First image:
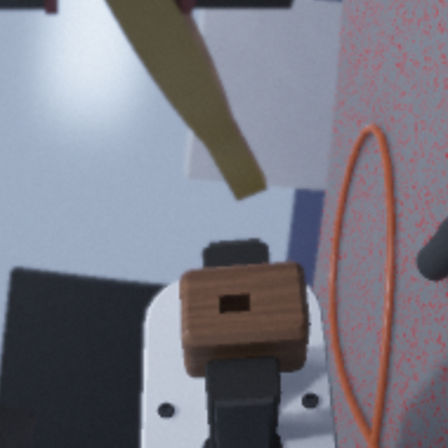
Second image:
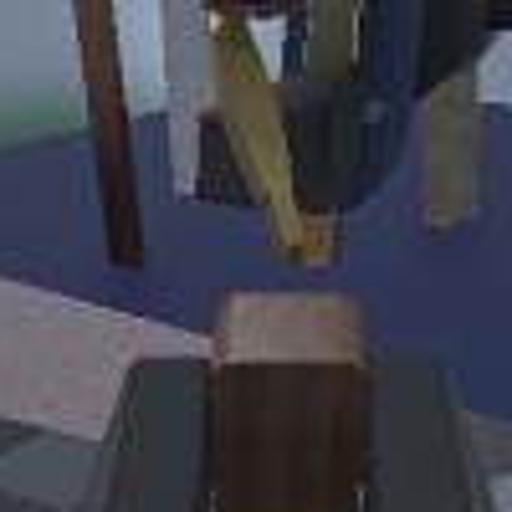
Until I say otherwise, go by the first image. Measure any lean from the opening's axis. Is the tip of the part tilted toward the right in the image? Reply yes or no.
yes
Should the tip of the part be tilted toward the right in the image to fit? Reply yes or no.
no
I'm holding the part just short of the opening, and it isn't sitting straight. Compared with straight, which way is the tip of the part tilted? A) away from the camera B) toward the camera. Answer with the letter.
B
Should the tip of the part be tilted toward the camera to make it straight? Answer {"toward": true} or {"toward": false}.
{"toward": false}
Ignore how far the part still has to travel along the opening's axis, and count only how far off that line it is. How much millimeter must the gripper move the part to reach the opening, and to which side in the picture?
3.2 mm to the left
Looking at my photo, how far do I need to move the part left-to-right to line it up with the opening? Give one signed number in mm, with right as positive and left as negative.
-3.2 mm
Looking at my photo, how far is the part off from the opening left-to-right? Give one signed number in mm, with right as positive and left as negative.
+3.2 mm
